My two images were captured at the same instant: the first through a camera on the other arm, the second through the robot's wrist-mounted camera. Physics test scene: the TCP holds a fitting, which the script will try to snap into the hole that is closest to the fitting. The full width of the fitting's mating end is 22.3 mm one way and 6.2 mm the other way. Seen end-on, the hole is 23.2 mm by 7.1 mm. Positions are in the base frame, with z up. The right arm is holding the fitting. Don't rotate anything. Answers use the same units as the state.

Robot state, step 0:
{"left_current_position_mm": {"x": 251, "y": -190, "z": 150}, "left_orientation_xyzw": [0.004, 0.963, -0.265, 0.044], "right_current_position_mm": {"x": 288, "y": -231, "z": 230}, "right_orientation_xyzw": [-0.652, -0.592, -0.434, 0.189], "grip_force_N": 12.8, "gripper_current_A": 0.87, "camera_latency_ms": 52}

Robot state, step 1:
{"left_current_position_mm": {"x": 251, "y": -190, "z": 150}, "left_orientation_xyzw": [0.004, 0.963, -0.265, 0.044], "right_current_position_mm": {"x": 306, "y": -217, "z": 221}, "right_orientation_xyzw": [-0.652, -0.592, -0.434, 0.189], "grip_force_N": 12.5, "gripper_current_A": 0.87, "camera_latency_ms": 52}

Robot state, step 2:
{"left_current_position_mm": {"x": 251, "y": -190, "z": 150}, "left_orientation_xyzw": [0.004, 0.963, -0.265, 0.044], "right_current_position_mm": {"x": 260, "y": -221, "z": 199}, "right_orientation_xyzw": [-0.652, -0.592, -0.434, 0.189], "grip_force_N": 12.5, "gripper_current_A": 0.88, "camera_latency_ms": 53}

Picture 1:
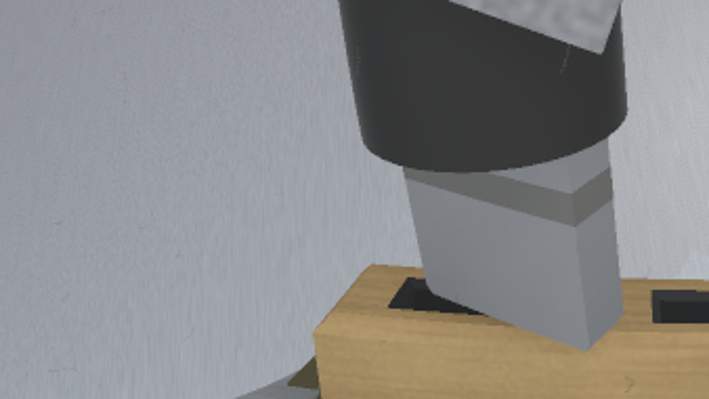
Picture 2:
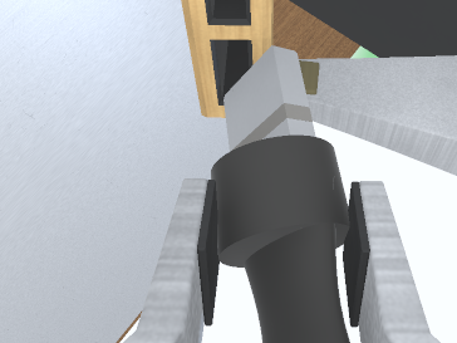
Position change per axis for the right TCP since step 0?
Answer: {"x": -28, "y": 10, "z": -31}
